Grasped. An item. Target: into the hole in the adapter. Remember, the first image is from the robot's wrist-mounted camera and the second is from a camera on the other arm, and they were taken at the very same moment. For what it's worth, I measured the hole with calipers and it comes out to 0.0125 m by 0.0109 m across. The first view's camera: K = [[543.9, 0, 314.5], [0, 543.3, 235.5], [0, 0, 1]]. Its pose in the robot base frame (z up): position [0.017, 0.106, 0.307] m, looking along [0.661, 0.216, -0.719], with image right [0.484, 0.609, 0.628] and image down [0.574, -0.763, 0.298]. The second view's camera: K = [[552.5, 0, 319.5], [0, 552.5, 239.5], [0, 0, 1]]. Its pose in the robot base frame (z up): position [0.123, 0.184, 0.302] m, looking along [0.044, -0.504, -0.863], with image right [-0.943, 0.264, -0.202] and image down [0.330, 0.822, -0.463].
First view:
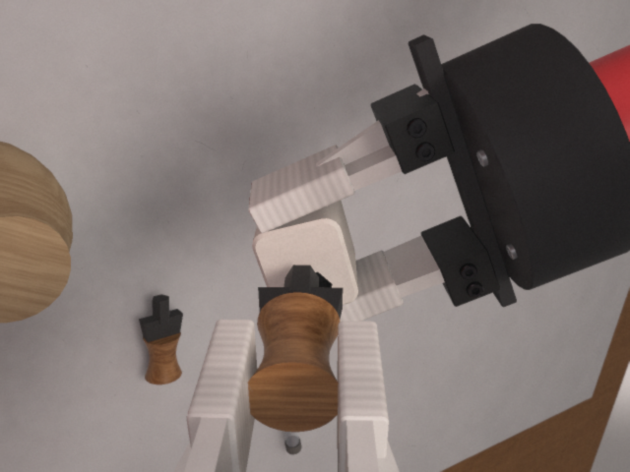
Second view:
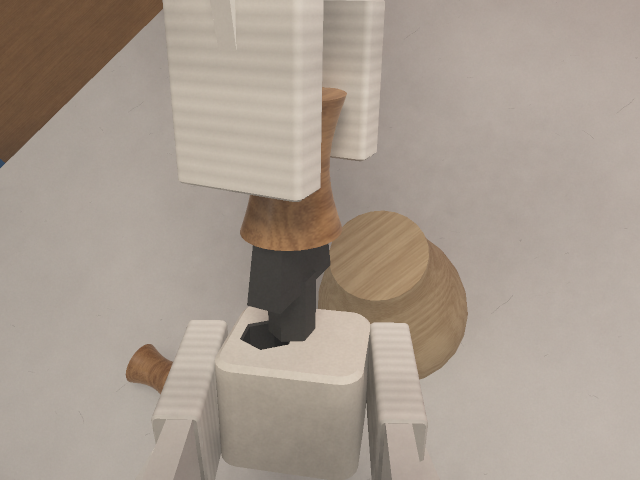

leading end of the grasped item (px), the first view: [302, 276]
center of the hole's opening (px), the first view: [312, 288]
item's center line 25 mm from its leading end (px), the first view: [298, 321]
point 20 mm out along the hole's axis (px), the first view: [310, 324]
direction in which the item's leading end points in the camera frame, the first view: [0.02, -0.46, 0.89]
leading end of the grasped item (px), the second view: [292, 330]
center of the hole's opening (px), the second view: [267, 333]
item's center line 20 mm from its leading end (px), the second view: [291, 255]
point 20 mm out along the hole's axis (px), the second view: [266, 258]
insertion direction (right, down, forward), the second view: [-0.02, 0.92, 0.39]
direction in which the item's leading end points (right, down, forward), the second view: [-0.02, 0.92, 0.40]
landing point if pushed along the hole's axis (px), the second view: [292, 331]
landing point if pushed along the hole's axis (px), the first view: [302, 276]

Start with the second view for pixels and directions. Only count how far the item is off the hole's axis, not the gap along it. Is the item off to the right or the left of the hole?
It's off to the right.

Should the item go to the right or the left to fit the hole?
It should go to the left.

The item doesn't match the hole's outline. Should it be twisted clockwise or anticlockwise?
anticlockwise

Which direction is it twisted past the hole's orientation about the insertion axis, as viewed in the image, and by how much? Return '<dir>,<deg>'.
clockwise,15

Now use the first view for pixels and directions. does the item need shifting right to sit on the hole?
yes

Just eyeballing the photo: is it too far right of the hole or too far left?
It's too far left.
